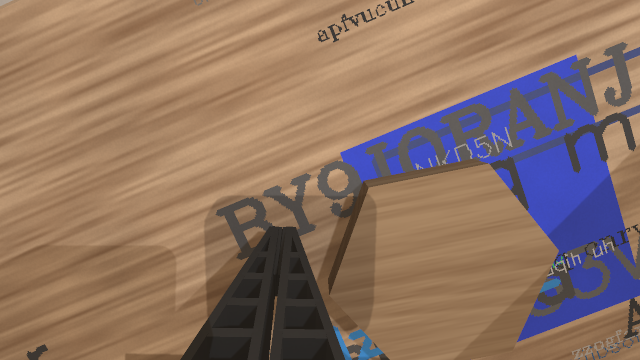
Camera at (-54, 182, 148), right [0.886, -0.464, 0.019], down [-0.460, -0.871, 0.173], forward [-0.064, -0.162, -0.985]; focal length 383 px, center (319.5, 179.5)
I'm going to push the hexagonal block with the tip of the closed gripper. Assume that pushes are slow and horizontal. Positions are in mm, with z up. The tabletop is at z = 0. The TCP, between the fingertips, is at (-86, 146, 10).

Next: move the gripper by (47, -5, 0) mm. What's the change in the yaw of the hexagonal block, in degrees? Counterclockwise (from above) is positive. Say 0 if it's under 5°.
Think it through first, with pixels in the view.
The push goes from (282, 237) to (400, 192).
In the view, it goes mostly right.
The center of mass is at (437, 265).
The push's line passes above the center of mass.
Pushing right, above the center of mass, turns it clockwise.
Answer: -24

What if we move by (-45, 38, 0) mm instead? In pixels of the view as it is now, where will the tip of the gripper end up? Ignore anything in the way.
(125, 205)

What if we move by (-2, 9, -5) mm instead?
(268, 214)

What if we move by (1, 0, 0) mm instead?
(285, 237)
